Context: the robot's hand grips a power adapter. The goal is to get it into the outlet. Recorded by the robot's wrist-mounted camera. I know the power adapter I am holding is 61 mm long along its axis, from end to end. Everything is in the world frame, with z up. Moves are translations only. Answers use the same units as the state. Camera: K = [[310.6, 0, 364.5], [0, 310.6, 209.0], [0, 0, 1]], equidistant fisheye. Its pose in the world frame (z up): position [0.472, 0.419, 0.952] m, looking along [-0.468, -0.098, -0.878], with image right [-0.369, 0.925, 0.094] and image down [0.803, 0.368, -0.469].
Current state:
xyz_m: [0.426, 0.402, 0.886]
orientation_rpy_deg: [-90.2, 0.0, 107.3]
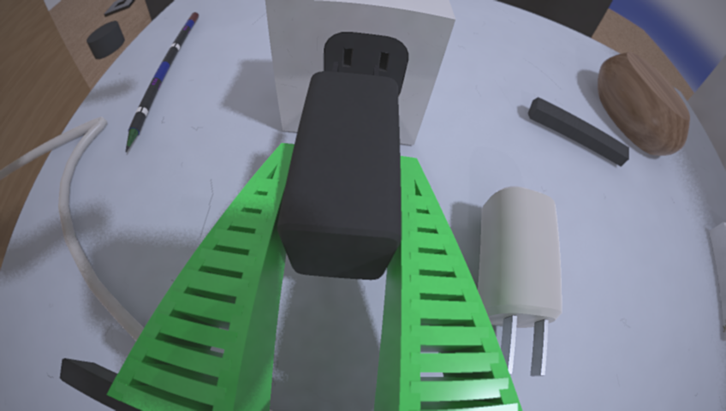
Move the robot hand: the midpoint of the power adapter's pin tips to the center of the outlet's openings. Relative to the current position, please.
[-0.010, -0.001, -0.002]
